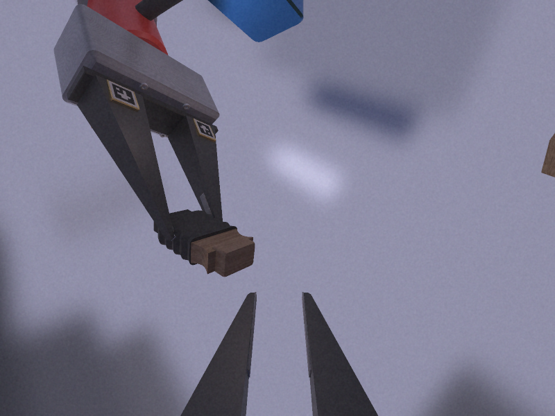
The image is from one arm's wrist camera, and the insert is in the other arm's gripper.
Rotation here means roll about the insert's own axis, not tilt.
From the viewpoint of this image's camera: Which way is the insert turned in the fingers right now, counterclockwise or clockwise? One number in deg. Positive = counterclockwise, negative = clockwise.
18.2
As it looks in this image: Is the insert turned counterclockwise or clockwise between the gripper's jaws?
counterclockwise
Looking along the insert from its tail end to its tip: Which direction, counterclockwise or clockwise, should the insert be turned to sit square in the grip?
counterclockwise
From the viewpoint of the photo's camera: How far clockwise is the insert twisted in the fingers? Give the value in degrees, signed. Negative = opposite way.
-18.2
